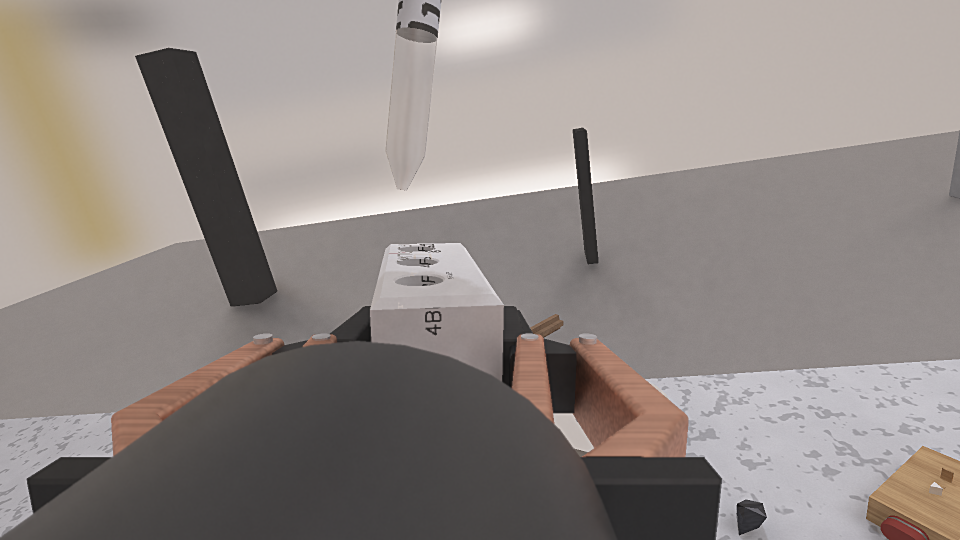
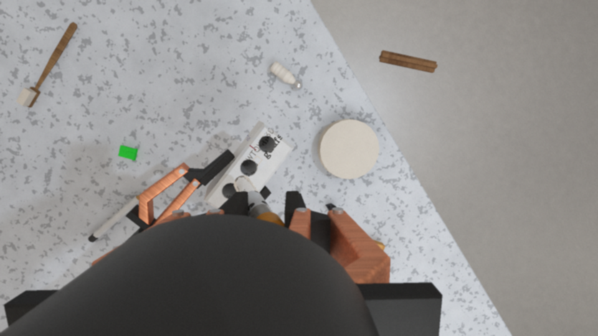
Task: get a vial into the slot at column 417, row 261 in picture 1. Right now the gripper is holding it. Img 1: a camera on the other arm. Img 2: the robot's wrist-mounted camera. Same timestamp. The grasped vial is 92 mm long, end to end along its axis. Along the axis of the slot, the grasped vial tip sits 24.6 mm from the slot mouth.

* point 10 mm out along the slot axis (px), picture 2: (249, 170)
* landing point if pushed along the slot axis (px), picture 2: (238, 171)
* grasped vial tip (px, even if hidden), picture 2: (239, 179)
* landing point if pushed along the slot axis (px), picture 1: (404, 266)
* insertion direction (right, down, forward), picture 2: [-0.24, -0.22, 0.95]
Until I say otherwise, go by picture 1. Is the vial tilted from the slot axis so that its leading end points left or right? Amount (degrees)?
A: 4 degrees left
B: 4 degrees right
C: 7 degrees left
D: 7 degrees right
C
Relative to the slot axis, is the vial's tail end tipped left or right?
right
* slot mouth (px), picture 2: (248, 167)
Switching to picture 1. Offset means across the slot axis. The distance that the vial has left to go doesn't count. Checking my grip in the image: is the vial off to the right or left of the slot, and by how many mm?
Left, 4.4 mm
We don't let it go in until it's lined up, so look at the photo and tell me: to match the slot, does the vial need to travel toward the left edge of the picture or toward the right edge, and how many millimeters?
Toward the right edge, 4.4 mm
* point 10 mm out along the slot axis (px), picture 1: (416, 232)
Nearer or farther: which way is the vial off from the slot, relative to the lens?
Nearer
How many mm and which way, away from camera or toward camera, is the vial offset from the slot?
7.7 mm toward the camera.
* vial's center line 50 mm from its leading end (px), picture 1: (418, 18)
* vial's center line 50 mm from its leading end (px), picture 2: (253, 202)
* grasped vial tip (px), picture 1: (401, 189)
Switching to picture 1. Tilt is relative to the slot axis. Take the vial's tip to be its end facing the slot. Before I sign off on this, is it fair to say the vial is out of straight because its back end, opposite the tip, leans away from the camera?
Yes
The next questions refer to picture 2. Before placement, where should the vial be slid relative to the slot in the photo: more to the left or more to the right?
It should be slid more to the right.
